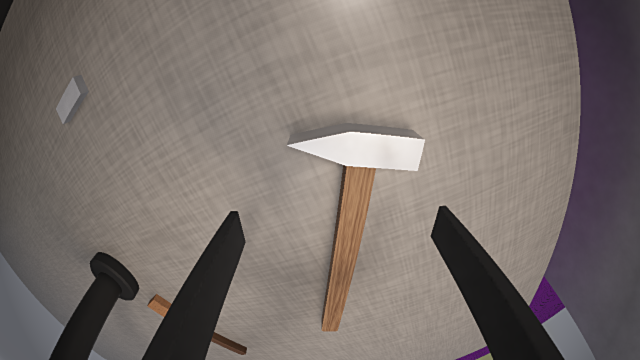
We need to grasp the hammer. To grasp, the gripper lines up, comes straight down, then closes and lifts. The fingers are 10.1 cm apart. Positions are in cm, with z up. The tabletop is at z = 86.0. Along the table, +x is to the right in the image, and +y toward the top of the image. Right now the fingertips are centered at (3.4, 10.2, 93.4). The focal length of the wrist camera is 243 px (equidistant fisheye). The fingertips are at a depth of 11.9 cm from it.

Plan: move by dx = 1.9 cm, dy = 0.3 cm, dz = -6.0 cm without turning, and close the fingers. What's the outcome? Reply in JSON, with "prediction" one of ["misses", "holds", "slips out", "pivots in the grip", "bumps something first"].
{"prediction": "holds"}
